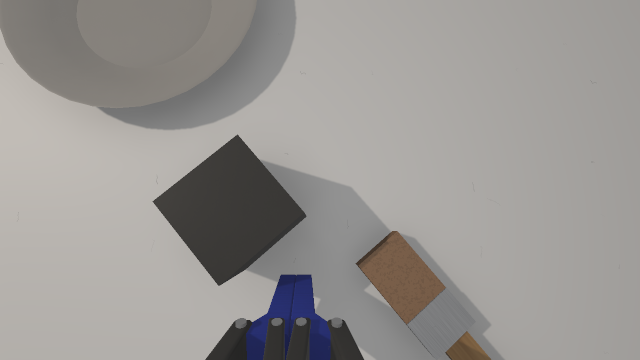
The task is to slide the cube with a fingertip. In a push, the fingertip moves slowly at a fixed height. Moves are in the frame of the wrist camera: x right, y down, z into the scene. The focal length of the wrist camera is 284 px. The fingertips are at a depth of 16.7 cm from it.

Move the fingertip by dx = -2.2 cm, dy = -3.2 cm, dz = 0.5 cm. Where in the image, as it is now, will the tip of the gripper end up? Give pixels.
[260, 236]

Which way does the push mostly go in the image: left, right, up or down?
up

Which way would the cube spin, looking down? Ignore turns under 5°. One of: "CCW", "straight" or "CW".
straight
